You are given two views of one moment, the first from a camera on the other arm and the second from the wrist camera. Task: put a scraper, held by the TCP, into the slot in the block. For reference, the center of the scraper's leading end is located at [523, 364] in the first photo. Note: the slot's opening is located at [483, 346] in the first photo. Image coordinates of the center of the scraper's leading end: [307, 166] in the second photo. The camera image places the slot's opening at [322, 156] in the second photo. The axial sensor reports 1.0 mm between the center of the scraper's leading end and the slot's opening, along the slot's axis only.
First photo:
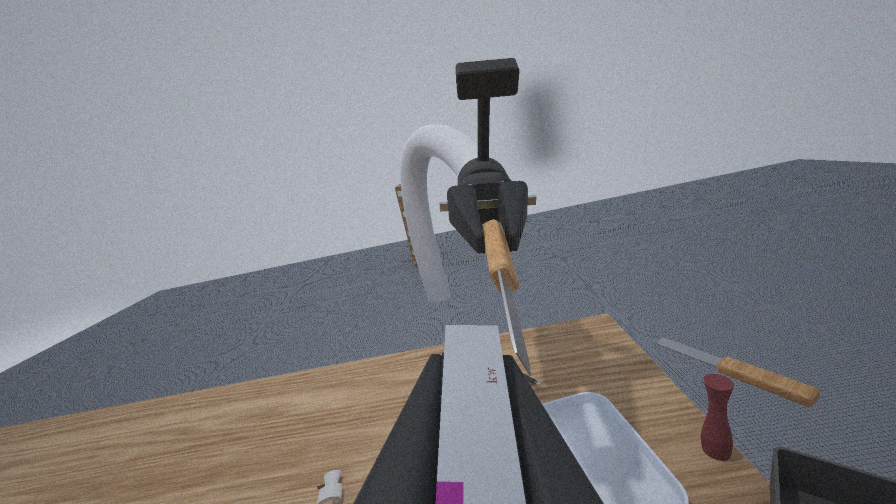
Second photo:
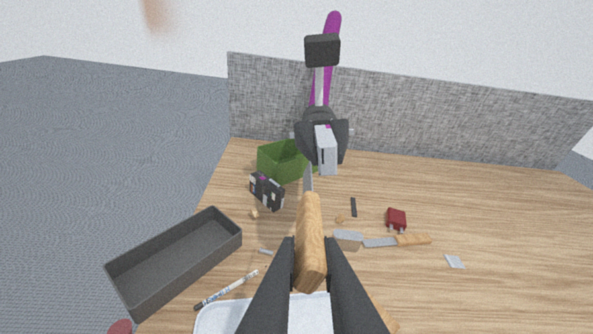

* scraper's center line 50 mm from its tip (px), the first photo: [509, 301]
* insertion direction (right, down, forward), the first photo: [-0.03, 0.44, -0.90]
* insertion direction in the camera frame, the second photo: [0.03, -0.43, 0.90]
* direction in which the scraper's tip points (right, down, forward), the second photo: [0.03, -0.42, 0.91]
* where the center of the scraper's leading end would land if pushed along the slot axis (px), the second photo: [307, 166]
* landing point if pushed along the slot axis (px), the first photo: [523, 365]

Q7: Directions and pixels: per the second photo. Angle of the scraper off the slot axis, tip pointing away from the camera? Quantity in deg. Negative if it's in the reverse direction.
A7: 1

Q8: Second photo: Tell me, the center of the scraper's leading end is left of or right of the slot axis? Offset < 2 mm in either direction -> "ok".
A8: left

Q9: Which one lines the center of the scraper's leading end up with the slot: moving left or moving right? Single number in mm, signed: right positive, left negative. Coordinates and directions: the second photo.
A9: 19.4

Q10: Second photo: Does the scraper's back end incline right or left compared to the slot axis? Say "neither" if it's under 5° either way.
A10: neither

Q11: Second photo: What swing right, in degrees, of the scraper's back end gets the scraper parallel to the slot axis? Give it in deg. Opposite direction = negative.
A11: 0

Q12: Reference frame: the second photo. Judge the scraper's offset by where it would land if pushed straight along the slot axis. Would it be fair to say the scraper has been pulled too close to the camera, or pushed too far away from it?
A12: pushed

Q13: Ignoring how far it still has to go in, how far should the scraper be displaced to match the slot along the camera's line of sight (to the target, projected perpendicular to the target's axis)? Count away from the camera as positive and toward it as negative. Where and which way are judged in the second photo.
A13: -10.1 mm

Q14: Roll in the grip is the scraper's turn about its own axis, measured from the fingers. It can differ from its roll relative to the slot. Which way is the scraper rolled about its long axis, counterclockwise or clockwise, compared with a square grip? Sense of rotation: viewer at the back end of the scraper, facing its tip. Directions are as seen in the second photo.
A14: clockwise

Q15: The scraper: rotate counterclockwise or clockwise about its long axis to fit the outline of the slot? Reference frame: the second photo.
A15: counterclockwise

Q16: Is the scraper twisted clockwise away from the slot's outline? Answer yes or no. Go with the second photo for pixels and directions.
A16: Yes

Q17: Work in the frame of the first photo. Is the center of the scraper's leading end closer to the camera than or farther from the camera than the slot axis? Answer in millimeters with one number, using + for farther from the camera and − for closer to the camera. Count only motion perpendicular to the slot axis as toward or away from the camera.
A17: 14.5

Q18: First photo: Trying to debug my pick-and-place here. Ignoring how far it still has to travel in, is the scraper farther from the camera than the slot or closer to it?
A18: Farther
